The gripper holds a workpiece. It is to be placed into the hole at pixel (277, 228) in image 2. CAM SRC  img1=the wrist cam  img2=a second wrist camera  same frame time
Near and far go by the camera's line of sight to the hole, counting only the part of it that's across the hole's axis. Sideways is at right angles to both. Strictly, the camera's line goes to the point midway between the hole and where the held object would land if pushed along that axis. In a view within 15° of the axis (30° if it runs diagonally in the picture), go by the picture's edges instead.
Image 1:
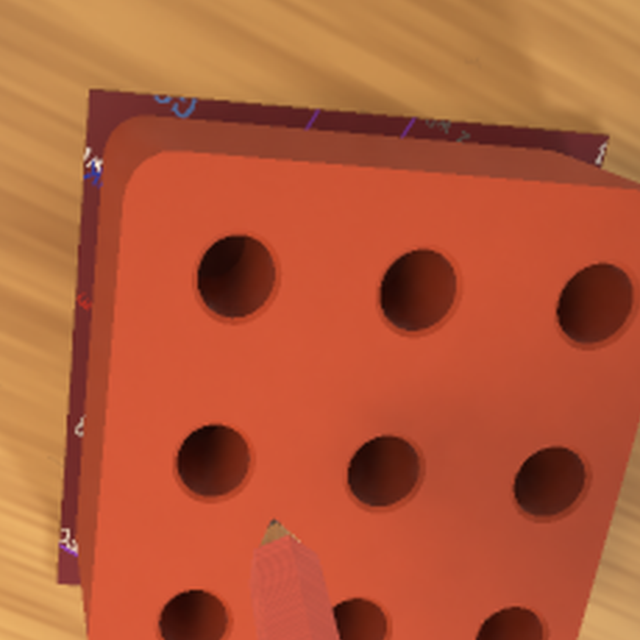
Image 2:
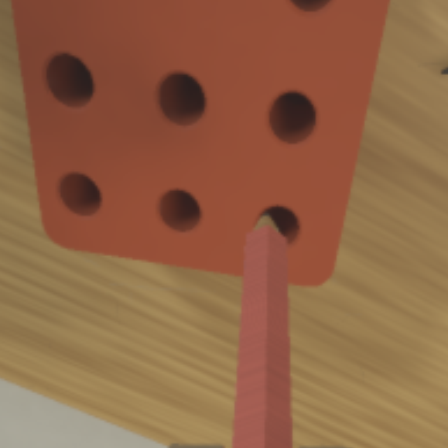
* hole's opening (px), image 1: [236, 278]
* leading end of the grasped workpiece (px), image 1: [273, 522]
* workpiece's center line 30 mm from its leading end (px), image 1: [290, 604]
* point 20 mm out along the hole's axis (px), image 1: [254, 302]
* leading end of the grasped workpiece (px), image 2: [266, 214]
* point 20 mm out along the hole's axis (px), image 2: [272, 257]
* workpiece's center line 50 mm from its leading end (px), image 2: [263, 320]
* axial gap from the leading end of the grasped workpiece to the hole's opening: 0.0496 m
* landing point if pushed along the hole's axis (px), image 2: [281, 141]
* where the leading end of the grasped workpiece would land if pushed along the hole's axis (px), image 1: [230, 429]
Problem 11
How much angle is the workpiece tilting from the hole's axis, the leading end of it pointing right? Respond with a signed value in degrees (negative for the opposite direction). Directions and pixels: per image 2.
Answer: -5
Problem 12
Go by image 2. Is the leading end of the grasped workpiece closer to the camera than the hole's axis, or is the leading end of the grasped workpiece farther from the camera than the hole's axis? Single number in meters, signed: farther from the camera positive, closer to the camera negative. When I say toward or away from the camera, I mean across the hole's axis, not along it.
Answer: -0.0263
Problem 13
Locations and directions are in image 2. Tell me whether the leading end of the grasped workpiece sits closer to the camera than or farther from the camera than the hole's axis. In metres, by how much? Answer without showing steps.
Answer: closer, 0.0263 m
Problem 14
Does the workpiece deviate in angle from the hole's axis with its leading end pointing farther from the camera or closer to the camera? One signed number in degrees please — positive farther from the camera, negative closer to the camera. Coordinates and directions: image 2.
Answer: 2
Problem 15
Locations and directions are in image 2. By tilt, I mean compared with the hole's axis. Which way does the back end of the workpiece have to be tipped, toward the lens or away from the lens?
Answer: Away from the lens
